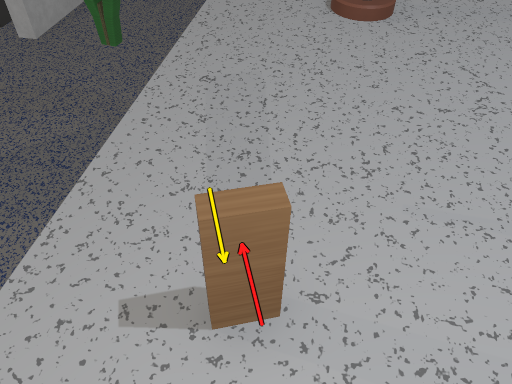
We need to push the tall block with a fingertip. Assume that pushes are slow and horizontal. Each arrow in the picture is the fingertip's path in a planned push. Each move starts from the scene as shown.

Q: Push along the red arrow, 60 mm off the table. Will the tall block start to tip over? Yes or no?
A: Yes

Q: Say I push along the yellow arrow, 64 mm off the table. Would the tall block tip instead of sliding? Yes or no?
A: Yes
